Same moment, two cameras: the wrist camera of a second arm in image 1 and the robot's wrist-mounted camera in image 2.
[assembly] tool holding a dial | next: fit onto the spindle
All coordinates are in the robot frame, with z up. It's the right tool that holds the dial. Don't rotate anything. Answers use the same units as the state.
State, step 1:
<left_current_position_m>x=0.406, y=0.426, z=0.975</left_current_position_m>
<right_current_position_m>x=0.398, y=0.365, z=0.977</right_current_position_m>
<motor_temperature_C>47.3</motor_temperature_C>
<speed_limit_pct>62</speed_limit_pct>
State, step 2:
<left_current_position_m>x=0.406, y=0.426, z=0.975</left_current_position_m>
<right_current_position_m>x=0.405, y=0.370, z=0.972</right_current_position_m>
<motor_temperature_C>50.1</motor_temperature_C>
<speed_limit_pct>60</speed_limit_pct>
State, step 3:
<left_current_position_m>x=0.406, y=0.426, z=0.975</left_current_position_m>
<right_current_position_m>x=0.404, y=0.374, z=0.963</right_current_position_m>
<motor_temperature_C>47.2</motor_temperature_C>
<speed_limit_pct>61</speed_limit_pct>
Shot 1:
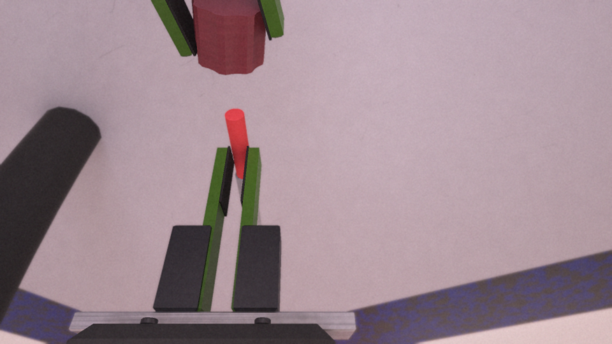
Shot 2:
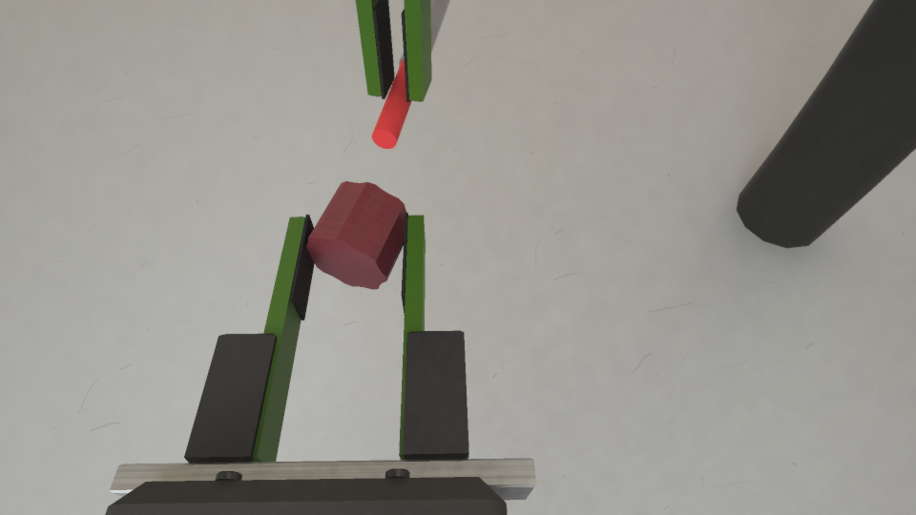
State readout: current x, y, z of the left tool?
x=0.406, y=0.426, z=0.975
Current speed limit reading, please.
61%
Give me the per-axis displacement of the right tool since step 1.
x=0.006, y=0.009, z=-0.014
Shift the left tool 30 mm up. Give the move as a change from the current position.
x=0.000, y=0.000, z=0.030
